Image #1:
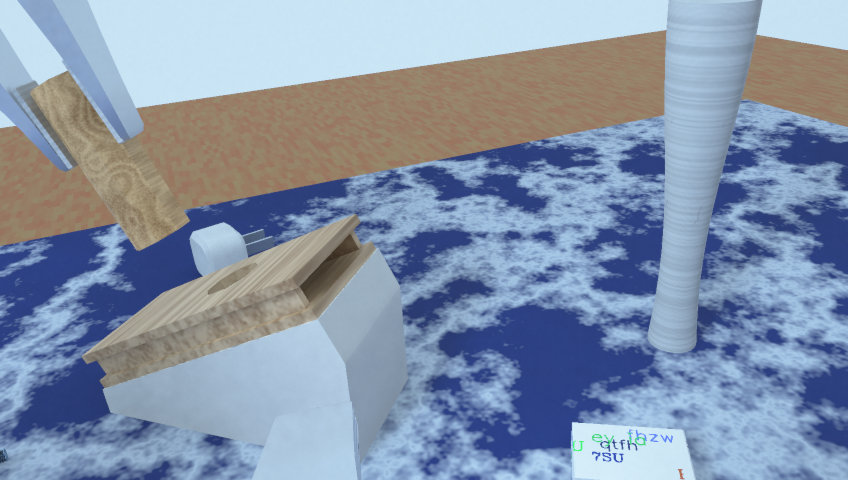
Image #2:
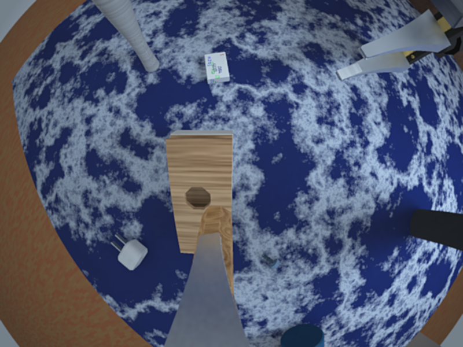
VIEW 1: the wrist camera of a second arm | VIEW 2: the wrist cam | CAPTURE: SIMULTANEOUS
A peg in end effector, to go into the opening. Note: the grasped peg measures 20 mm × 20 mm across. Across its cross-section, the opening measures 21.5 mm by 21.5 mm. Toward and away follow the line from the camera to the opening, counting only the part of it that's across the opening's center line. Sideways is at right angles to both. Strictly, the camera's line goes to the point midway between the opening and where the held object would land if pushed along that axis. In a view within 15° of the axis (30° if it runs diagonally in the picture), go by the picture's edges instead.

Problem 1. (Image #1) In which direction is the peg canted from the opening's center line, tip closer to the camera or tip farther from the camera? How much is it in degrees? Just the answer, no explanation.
0°

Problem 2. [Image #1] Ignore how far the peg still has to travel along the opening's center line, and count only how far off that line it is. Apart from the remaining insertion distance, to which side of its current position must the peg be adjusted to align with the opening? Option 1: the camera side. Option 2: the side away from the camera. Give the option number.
2

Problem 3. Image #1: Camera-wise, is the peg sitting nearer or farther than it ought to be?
nearer
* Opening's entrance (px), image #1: x=232, y=278
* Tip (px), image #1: x=163, y=235
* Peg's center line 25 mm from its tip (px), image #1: x=123, y=174
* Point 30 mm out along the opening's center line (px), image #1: x=190, y=212
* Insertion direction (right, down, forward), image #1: [0.46, 0.85, 0.27]
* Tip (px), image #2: x=217, y=218
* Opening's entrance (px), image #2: x=197, y=198
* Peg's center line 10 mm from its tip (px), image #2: x=216, y=227
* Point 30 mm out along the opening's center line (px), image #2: x=191, y=219
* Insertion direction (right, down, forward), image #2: [-0.03, -0.35, 0.94]
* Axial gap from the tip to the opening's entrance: 28.5 mm
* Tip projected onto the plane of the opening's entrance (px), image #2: x=218, y=198
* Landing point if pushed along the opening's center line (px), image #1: x=206, y=300
